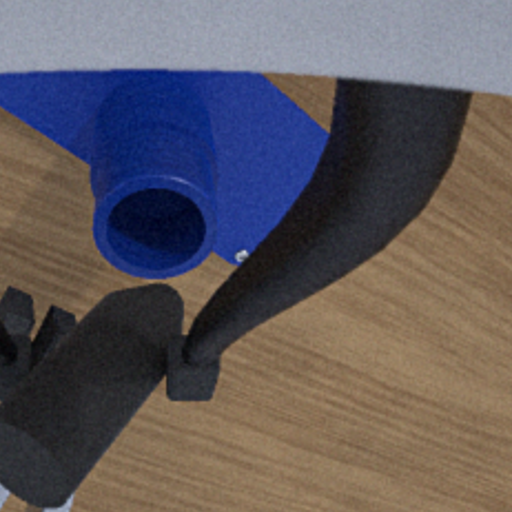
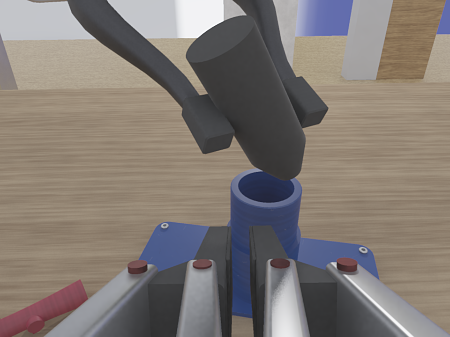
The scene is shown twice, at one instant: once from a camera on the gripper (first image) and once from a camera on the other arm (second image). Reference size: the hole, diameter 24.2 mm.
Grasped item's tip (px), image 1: (164, 301)
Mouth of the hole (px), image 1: (155, 230)
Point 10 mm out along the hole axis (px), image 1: (156, 254)
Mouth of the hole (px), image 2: (266, 186)
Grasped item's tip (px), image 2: (288, 170)
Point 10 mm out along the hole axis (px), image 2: (267, 166)
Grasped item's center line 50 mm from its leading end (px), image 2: (232, 64)
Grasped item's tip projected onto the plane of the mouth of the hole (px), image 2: (285, 198)
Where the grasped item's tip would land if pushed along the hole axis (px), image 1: (163, 267)

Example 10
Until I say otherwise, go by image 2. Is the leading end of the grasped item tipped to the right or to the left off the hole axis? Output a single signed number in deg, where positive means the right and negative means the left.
23.9

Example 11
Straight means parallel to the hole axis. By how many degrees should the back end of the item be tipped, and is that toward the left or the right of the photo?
23.9°, toward the right.

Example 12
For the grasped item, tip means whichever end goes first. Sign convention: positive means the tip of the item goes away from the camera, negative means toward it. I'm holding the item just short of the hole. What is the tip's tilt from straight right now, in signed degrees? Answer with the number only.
17.0

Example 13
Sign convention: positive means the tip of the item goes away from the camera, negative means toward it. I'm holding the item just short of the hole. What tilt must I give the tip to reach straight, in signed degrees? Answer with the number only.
-17.0

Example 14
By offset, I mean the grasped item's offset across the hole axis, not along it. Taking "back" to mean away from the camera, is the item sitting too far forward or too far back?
too far forward

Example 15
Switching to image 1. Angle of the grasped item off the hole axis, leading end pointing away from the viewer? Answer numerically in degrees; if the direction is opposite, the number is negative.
4.3

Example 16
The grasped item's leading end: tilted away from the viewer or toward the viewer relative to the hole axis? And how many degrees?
Away, 4.3 degrees

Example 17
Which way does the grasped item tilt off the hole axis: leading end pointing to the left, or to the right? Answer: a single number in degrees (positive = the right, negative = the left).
28.7

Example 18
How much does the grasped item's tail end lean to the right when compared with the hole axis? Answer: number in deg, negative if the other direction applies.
-28.7

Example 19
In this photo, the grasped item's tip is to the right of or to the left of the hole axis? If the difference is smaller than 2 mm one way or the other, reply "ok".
ok

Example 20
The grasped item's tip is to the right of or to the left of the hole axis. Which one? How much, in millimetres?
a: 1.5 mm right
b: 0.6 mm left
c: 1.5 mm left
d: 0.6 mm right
a

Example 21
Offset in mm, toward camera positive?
-11.3 mm

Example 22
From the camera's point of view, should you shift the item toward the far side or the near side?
The near side
